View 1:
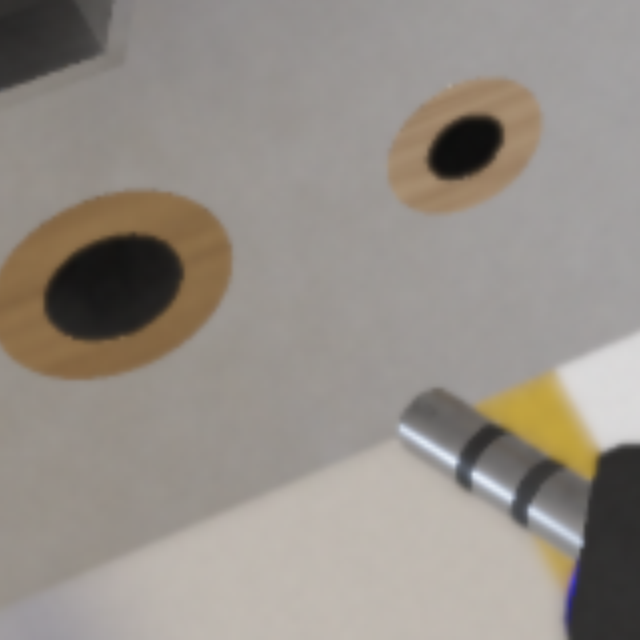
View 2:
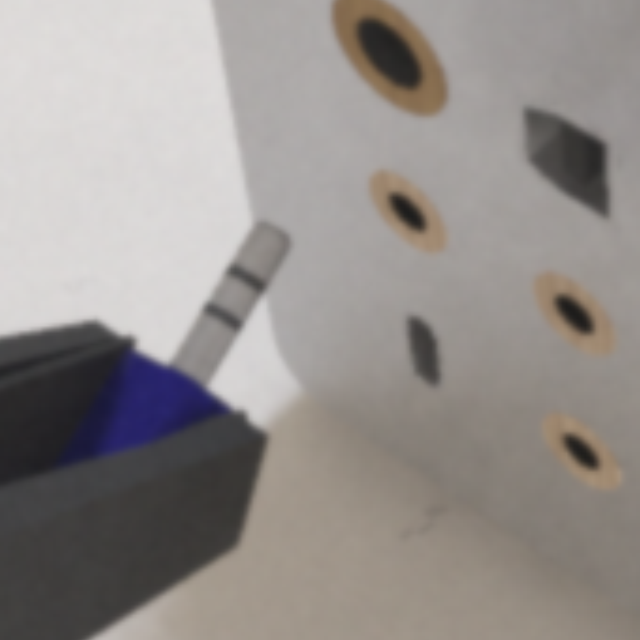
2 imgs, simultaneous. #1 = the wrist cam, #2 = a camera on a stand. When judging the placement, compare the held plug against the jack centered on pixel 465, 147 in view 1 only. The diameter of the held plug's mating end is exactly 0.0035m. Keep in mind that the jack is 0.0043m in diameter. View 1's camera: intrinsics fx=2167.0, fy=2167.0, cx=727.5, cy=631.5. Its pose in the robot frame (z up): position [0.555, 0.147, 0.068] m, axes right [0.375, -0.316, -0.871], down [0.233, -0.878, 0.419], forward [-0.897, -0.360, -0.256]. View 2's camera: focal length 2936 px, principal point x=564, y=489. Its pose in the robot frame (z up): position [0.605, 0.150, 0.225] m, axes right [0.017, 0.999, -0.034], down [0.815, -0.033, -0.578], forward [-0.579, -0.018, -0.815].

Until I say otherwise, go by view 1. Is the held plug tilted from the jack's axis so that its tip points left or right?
left
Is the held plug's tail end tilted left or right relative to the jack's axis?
right
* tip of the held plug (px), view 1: x=418, y=416
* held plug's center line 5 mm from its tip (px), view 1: x=495, y=465
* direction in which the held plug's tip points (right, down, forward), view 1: [-0.76, -0.49, 0.42]
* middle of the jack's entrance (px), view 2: x=408, y=211
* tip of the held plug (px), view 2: x=276, y=229
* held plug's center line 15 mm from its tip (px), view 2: x=177, y=393
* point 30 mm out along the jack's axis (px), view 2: x=155, y=445
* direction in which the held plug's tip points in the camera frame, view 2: [0.49, -0.86, 0.15]
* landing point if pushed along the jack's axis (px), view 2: x=385, y=130
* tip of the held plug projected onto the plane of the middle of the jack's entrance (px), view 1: x=306, y=232
